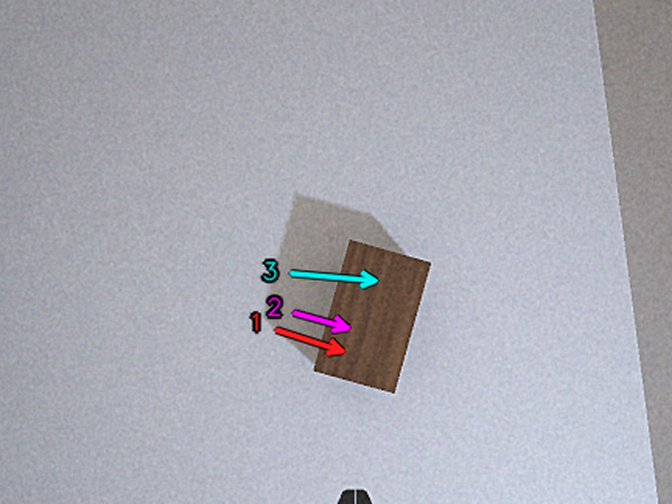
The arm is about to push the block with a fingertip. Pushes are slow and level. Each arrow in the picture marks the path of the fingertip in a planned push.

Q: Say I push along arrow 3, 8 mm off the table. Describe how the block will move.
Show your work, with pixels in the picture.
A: The push goes from [291, 273] to [375, 280].
In the picture, it goes mostly right.
The center of mass is at [371, 318].
The push's line passes above the center of mass.
Pushing right, above the center of mass, turns it clockwise.
Answer: It slides, and turns clockwise by about 30° (seen from above).
